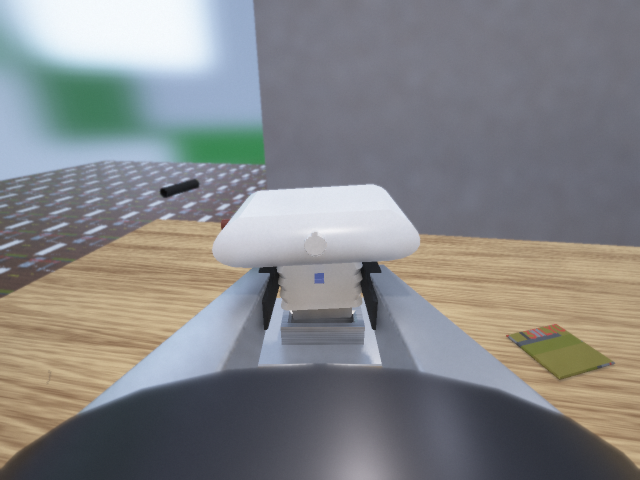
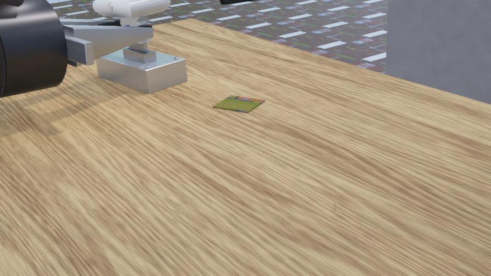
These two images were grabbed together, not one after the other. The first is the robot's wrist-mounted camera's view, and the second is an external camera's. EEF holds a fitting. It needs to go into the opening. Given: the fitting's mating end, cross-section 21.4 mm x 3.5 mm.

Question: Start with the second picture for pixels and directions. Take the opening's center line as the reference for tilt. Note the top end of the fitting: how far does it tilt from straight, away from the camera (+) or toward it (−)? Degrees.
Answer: 2°
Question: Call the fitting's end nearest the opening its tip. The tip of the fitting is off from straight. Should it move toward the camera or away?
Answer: away
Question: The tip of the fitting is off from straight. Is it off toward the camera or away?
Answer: toward
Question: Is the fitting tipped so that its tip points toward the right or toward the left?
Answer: Its tip points toward the right.
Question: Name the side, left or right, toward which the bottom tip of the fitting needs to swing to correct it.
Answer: left
